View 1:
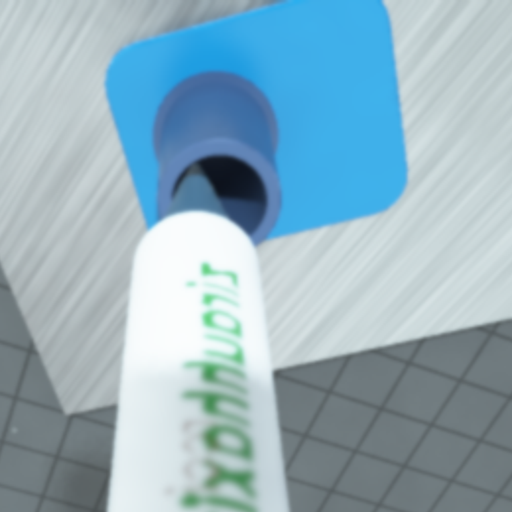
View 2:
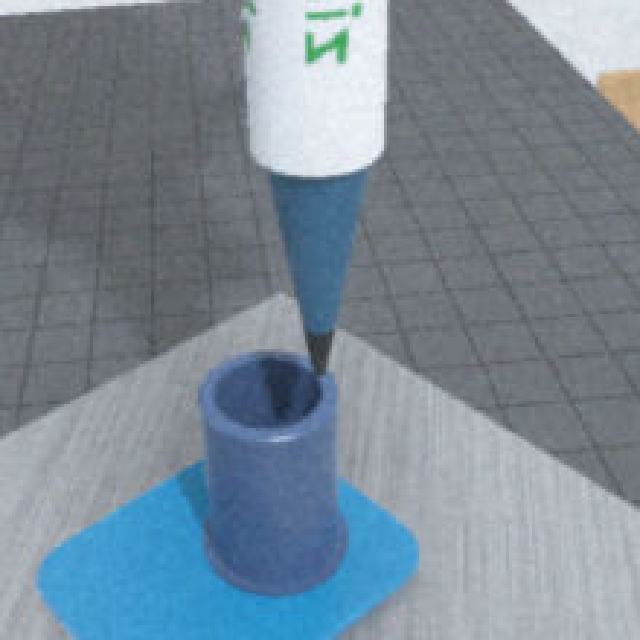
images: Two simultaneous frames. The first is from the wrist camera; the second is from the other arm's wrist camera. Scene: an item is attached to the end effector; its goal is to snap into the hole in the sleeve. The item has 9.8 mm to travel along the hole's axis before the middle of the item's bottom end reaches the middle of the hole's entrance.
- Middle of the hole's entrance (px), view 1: x=219, y=202
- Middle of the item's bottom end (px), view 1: x=195, y=168
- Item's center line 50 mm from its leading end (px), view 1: x=196, y=302
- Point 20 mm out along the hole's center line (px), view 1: x=222, y=246
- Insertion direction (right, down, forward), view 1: [-0.02, -0.63, 0.78]
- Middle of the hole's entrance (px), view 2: x=267, y=392
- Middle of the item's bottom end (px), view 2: x=320, y=373
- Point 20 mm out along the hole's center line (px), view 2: x=262, y=298
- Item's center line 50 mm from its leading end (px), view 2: x=315, y=83
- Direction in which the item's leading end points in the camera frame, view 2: [0.06, 0.83, 0.56]
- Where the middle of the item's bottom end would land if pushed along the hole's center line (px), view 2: x=320, y=418
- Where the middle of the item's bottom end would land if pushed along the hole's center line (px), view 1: x=195, y=149
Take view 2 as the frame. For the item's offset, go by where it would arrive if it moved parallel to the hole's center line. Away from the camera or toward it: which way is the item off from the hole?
toward
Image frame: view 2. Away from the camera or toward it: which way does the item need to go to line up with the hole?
away
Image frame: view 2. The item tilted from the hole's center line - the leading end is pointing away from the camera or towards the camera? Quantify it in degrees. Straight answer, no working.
0°
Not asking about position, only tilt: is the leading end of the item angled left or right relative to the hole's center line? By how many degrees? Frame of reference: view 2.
0°
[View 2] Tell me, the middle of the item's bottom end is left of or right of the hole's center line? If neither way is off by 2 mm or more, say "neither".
Right
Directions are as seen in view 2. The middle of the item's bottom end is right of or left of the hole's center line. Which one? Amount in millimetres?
Right, 9 mm
